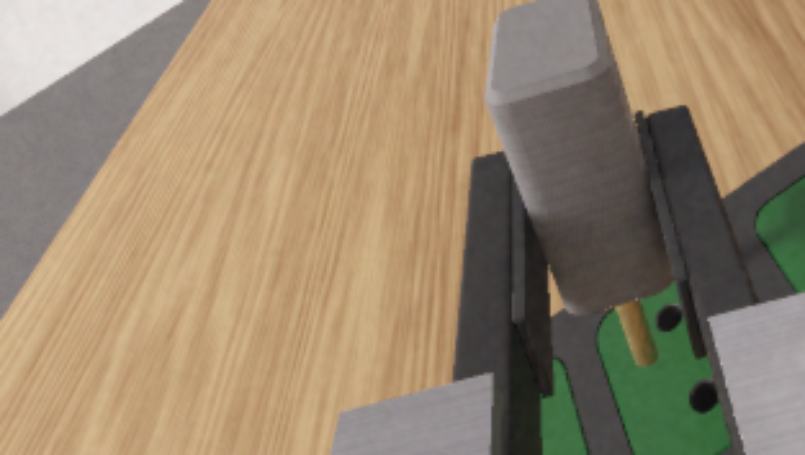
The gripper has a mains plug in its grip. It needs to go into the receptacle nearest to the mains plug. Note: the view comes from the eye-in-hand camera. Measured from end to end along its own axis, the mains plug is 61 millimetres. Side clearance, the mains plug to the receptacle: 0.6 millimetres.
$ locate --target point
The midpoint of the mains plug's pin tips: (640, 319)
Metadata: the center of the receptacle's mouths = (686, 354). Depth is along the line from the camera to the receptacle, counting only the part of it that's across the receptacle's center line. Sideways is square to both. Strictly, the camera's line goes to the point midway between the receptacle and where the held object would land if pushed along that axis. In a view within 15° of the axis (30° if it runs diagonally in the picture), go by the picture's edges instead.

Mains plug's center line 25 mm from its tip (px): (604, 213)
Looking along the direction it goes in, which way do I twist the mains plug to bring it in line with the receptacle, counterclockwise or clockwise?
Twist it 9° counterclockwise.
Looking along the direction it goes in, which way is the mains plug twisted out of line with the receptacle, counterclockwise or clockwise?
It's twisted 9° clockwise out of line.
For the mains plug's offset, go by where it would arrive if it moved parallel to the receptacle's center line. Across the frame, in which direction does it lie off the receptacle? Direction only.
left
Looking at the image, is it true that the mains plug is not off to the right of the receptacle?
Yes
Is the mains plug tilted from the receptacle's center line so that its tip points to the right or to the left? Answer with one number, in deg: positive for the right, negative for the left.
-17
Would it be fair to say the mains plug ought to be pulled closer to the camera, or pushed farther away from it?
pulled
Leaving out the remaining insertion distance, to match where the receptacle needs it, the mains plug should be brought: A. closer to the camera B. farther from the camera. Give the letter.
A
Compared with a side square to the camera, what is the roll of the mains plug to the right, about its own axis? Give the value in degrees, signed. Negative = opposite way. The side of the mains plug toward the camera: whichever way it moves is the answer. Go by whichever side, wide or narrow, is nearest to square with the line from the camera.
-7
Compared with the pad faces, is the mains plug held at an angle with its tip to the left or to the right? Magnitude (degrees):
2 deg right
